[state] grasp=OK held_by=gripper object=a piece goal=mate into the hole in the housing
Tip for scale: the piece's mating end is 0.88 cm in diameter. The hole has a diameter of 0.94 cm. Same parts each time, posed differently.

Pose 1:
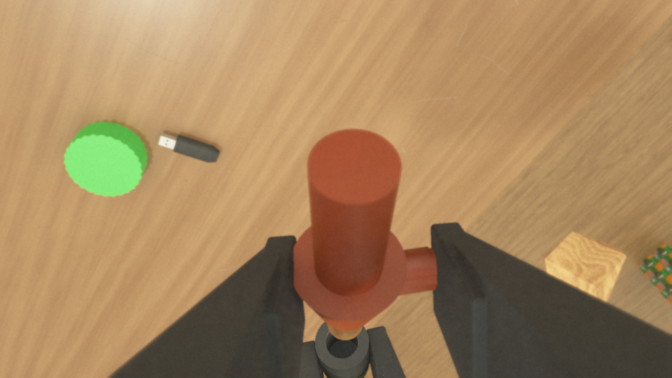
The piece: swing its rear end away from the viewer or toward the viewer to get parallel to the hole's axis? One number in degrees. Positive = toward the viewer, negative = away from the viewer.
0.5
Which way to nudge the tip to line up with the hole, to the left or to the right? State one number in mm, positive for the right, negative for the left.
-1.6
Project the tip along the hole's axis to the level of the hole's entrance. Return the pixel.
(348, 349)
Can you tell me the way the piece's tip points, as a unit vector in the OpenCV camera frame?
[-0.01, 0.57, 0.82]

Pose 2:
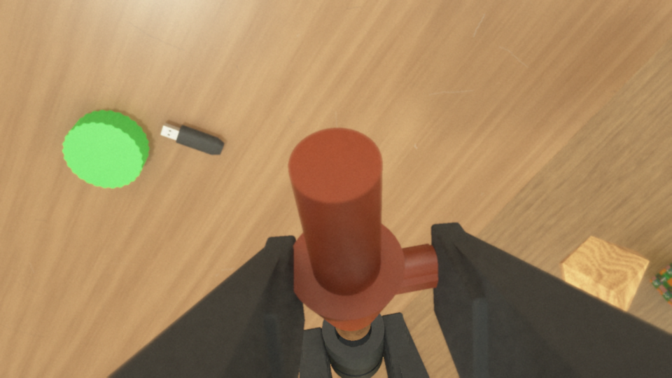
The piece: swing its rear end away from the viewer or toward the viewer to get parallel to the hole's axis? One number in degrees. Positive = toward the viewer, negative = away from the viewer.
0.0
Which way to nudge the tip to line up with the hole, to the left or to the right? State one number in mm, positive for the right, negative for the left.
-0.1
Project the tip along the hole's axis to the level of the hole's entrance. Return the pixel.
(353, 327)
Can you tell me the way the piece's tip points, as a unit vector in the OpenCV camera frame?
[0.07, 0.57, 0.82]

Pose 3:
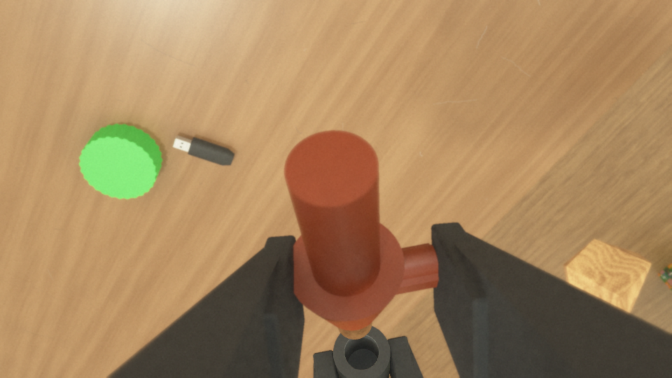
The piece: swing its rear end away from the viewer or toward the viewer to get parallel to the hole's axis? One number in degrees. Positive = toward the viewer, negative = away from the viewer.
0.0
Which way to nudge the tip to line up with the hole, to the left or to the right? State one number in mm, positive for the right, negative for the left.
0.7
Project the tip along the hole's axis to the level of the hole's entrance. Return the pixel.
(357, 344)
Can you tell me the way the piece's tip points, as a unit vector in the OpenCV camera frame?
[0.08, 0.56, 0.83]

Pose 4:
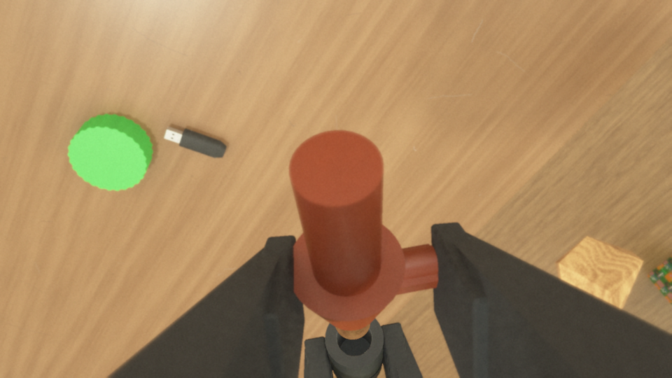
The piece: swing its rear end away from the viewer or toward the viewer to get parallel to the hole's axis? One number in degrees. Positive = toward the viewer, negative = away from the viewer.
0.0
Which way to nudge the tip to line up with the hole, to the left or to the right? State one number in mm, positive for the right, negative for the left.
0.0
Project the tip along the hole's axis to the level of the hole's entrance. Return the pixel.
(354, 337)
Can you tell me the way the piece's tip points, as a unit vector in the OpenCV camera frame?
[0.06, 0.56, 0.83]

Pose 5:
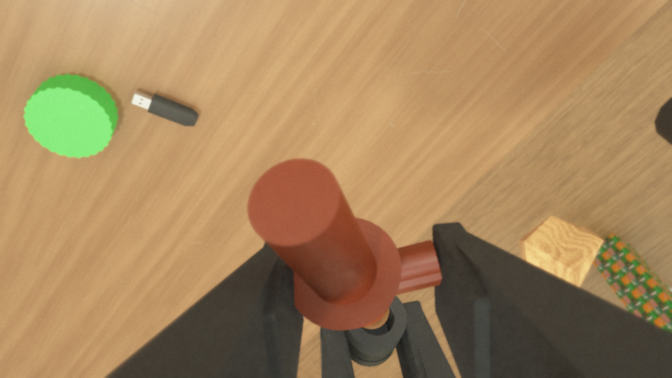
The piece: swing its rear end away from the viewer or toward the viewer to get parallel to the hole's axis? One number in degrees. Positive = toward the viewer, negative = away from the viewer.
-8.7
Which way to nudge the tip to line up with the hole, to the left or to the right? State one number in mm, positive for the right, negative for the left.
1.5
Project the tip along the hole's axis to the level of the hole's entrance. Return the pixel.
(370, 316)
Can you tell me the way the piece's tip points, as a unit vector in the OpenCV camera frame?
[0.23, 0.45, 0.86]

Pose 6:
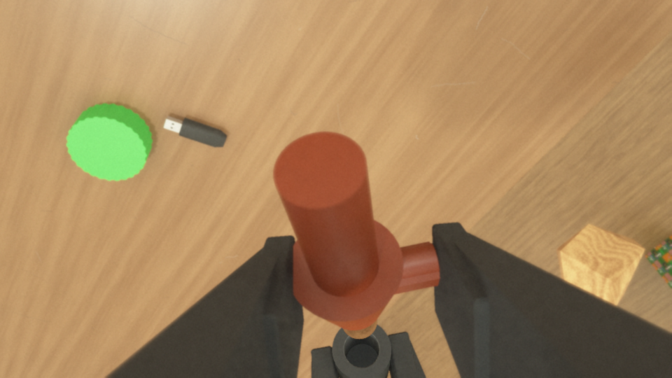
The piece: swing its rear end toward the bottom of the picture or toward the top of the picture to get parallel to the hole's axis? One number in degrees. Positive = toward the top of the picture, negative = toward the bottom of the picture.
-2.2
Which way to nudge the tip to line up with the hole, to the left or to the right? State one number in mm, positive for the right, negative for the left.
0.2
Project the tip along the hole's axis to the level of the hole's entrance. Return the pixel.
(360, 335)
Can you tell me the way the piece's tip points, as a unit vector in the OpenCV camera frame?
[0.13, 0.55, 0.82]

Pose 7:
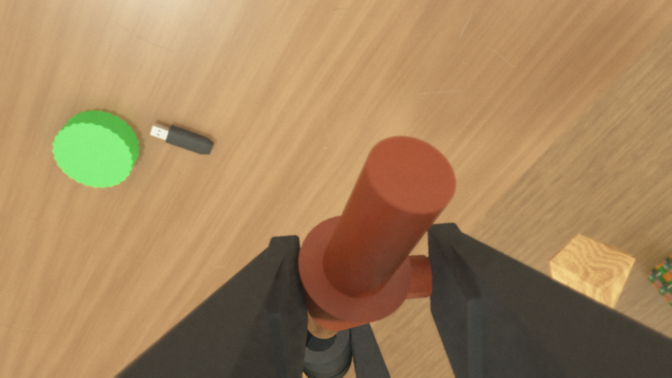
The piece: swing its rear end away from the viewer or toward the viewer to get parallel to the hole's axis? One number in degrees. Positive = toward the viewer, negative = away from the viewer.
-4.9
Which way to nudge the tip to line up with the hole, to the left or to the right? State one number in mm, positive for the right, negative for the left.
-1.7
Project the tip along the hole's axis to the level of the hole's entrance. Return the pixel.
(325, 332)
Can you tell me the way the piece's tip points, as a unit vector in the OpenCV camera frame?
[-0.22, 0.54, 0.81]

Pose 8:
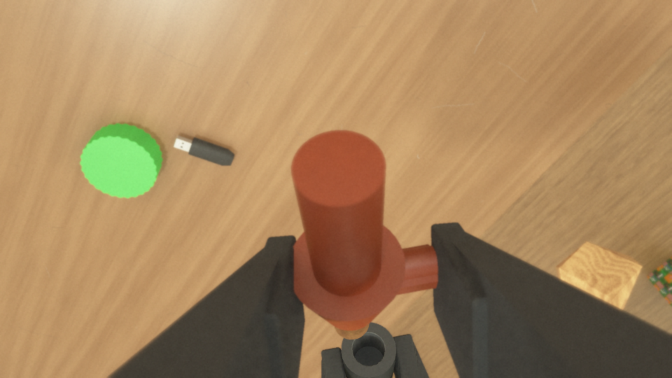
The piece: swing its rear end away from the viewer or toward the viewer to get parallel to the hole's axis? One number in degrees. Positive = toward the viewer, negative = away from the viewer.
0.0
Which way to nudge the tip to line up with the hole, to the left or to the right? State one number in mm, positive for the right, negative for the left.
4.0
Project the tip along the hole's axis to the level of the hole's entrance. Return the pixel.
(354, 349)
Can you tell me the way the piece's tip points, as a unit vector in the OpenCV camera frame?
[0.05, 0.56, 0.83]
